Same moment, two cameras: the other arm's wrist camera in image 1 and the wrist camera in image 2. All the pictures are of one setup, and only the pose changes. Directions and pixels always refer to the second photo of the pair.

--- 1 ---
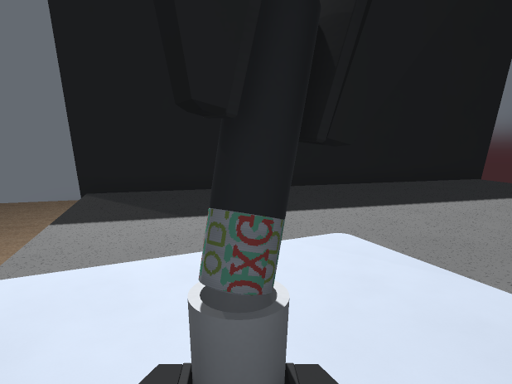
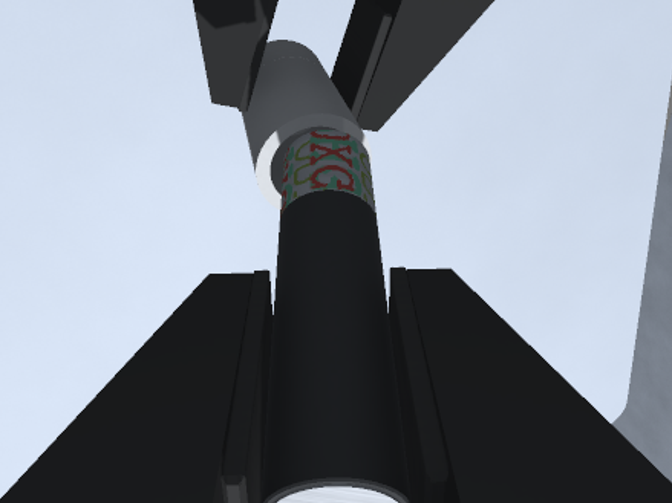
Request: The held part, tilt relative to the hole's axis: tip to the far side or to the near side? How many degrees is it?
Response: Near side, 5°
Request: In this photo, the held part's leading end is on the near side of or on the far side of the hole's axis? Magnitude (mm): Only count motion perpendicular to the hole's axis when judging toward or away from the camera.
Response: Near side, 1.9 mm
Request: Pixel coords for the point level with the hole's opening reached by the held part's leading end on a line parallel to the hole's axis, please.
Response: (322, 153)
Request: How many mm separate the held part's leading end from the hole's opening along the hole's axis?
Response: 2.9 mm

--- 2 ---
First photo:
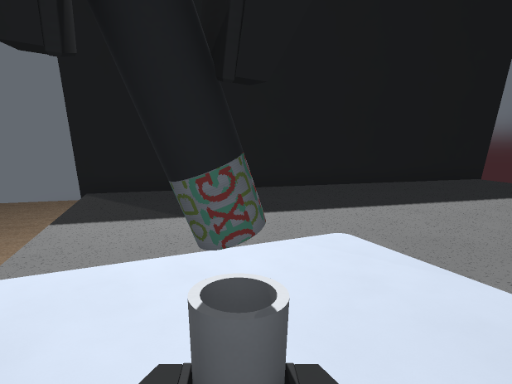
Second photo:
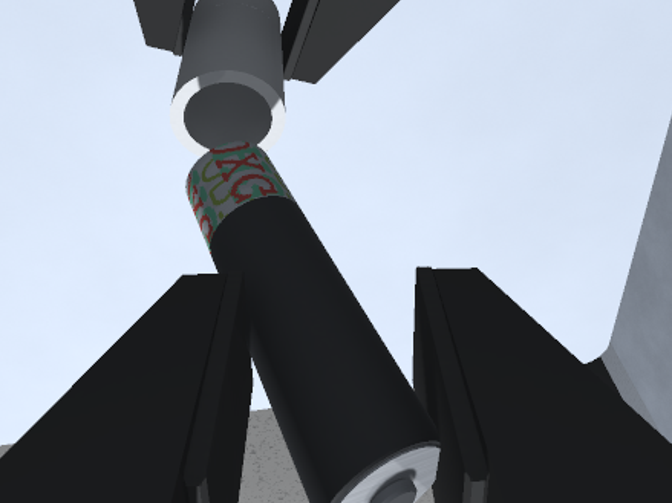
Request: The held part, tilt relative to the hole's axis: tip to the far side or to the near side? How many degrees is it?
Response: Far side, 4°
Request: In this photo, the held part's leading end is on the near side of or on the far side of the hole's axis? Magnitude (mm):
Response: Far side, 2.7 mm
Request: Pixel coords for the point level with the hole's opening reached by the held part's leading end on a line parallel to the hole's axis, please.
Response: (231, 131)
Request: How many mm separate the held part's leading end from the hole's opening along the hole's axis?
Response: 12.0 mm

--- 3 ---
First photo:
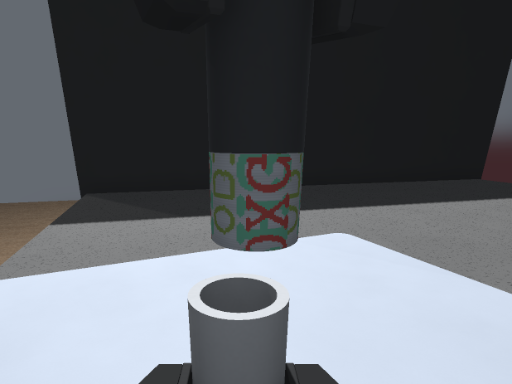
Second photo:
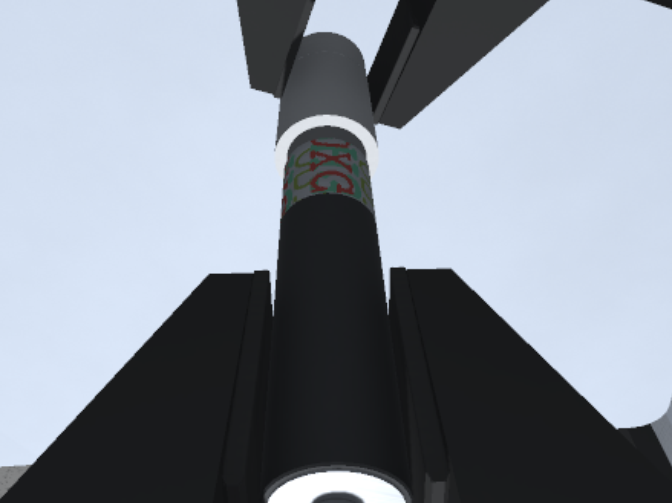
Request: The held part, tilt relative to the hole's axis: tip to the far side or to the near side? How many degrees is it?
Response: 0°
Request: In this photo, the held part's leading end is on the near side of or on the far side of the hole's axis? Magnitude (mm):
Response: Near side, 7.6 mm
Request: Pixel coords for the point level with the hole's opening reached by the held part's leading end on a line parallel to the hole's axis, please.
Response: (325, 126)
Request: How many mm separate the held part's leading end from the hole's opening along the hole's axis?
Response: 13.6 mm

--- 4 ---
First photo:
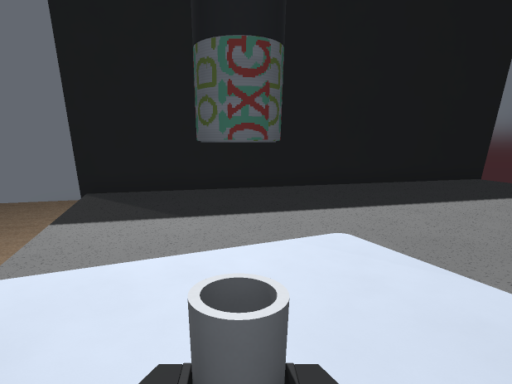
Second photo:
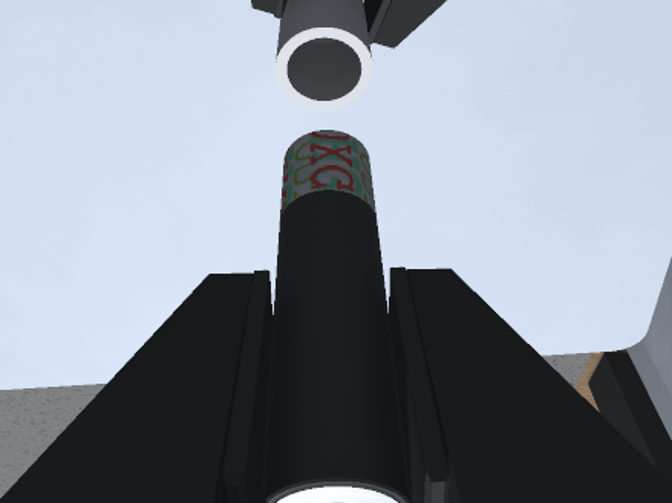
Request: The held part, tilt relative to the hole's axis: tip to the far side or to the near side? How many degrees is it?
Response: 0°
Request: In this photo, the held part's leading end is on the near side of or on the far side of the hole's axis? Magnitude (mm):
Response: 0.0 mm
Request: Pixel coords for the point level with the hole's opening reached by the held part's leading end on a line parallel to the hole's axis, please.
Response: (324, 70)
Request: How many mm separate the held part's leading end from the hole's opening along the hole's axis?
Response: 28.8 mm

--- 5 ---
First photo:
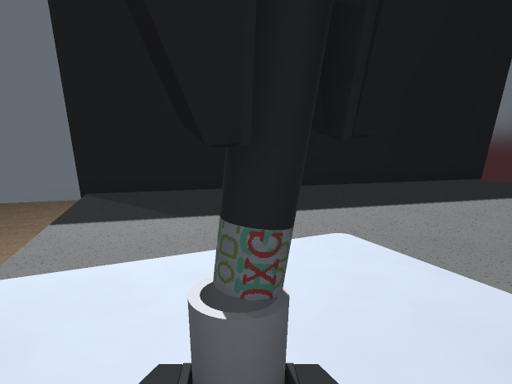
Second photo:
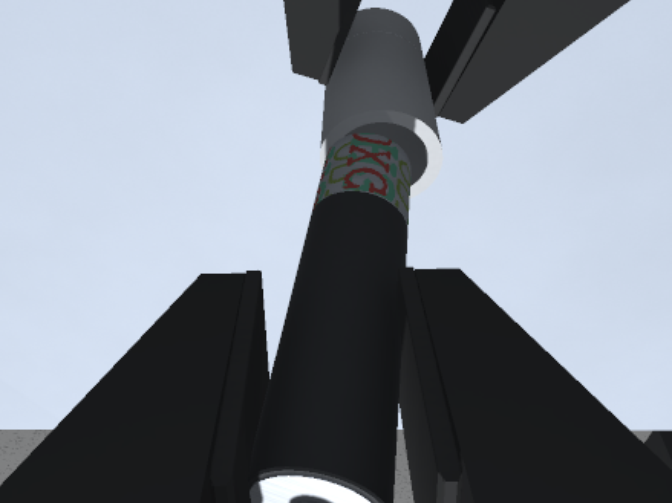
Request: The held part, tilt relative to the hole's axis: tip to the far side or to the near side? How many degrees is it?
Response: Far side, 1°
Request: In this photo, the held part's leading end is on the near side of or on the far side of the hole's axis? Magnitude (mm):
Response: Far side, 0.5 mm
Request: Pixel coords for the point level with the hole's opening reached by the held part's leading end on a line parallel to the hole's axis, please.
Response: (367, 162)
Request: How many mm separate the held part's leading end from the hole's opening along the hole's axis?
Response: 0.9 mm

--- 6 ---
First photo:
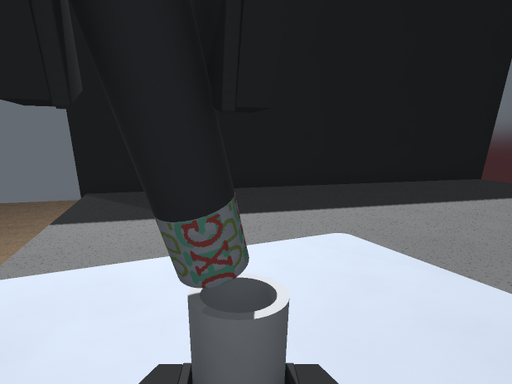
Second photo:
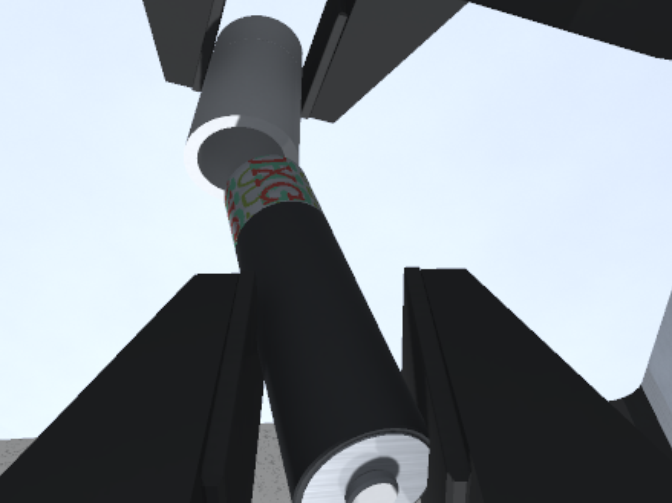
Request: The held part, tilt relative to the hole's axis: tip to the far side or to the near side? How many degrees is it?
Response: Far side, 13°
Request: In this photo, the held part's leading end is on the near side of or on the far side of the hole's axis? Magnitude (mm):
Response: Far side, 0.4 mm
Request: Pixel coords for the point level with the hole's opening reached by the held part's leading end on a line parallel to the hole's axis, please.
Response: (268, 166)
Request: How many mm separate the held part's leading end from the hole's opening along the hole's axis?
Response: 6.2 mm
